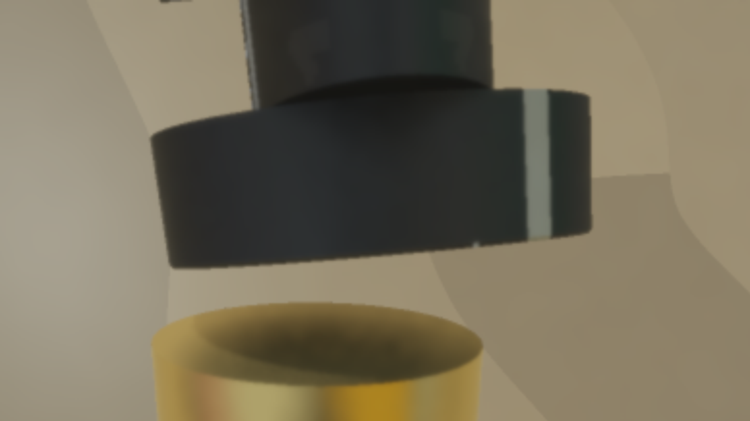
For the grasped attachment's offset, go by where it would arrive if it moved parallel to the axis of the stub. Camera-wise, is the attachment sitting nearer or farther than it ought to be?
farther

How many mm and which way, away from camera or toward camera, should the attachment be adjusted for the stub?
6.2 mm toward the camera.

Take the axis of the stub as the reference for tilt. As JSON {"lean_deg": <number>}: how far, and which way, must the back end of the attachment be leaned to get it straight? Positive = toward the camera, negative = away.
{"lean_deg": 8}

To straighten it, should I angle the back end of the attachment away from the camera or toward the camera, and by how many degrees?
Toward the camera, 8 degrees

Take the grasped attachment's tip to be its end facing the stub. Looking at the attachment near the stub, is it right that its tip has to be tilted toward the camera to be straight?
No

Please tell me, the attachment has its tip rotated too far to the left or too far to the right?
Too far to the right.

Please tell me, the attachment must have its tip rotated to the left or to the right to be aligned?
To the left.

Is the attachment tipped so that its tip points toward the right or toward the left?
Its tip points toward the right.

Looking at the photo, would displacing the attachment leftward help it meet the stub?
Yes

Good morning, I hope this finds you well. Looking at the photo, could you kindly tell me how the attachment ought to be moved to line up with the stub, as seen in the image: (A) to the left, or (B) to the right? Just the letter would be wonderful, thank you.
A
